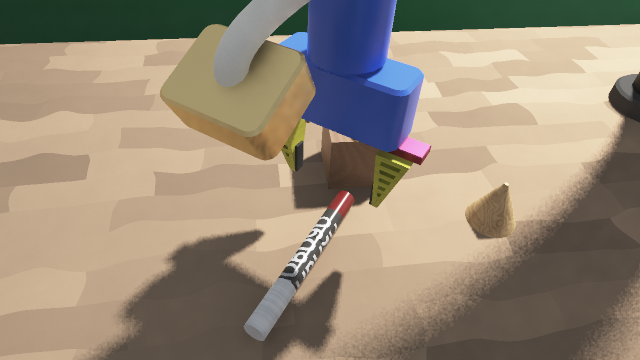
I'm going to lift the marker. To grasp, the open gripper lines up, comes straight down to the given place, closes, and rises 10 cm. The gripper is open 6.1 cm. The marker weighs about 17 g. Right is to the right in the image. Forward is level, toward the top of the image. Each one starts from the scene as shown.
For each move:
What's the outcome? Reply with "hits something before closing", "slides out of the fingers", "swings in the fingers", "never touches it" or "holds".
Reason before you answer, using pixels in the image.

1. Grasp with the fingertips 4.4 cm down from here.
Open fingertips: (299, 207) and (364, 239)
Their height above the table: 0.7 cm
Way in: clear.
The fingers overlap it by 1.0 cm from their tips.
Width at the pads: 1.5 cm
Once gripped, the pads press on it head-on.
Weight: about 17 g
Center of mass: (306, 256), 4.0 cm horizontally from the middle of where it's gripped
The pads can hold that.
Answer: holds

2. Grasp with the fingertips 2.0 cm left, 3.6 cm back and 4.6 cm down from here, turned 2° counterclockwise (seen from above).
Open fingertips: (271, 242) and (341, 277)
Their height above the table: 0.5 cm
Way in: clear.
The fingers overlap it by 1.1 cm from their tips.
Width at the pads: 1.5 cm
Once gripped, the pads press on it head-on.
Weight: about 17 g
Center of mass: (306, 256), 0.1 cm horizontally from the middle of where it's gripped
The pads can hold that.
Answer: holds

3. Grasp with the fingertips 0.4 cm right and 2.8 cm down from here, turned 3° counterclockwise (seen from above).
Open fingertips: (303, 195) and (372, 224)
Their height above the table: 2.3 cm
Way in: clear.
Between the pads: nothing. They close 0.6 cm short of it.
Answer: never touches it

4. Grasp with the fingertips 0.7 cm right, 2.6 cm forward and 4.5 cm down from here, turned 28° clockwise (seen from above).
Open fingertips: (320, 179) and (358, 224)
Their height above the table: 0.5 cm
Way in: a finger hits the cube at (329, 133).
Answer: hits something before closing
